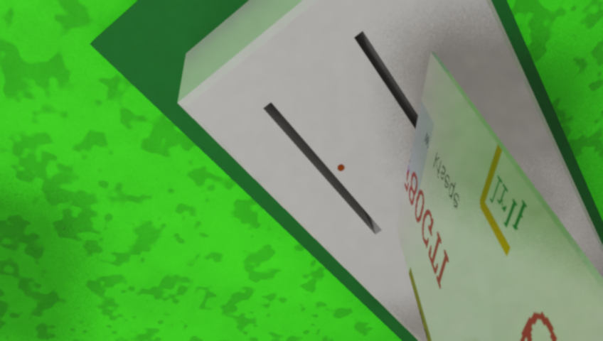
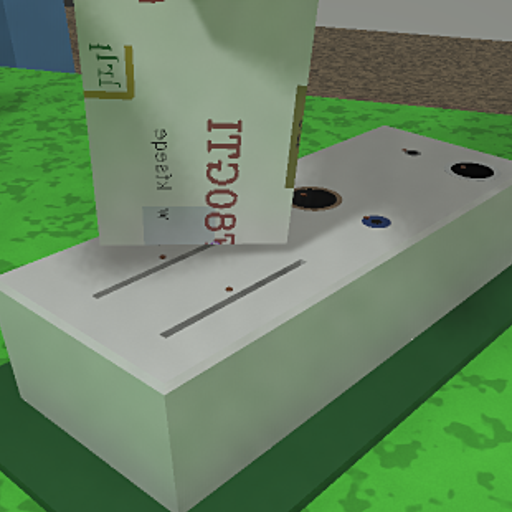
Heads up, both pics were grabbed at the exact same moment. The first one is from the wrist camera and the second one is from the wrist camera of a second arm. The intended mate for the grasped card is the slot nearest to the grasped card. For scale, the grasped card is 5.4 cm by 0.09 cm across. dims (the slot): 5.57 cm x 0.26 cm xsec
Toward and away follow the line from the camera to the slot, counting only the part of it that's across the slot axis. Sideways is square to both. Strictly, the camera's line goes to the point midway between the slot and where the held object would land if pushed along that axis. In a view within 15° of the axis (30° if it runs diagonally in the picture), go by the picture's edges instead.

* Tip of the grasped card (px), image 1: (412, 150)
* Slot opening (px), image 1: (412, 115)
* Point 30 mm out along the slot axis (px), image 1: (465, 172)
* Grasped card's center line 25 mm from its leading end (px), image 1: (437, 210)
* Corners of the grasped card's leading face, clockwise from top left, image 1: (429, 57), (433, 57), (399, 223), (396, 223)
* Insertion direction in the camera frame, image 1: [-0.17, -0.51, 0.85]
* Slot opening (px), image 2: (172, 261)
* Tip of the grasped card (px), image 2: (196, 243)
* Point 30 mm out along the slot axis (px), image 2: (162, 161)
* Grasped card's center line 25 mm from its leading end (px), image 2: (197, 164)
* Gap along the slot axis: 6 mm
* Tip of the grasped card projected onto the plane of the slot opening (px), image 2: (197, 261)
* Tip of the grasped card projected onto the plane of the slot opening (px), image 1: (404, 140)

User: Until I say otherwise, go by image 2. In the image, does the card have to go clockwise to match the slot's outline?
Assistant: No.

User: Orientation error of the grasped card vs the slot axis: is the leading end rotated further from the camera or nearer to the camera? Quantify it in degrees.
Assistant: 9° further

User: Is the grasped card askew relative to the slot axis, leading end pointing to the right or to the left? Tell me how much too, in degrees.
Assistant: 4° left

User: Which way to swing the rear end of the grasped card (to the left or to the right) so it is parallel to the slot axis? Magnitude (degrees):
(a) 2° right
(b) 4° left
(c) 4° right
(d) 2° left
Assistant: b

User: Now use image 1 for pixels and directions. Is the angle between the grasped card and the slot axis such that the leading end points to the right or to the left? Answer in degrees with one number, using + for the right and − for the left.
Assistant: 9
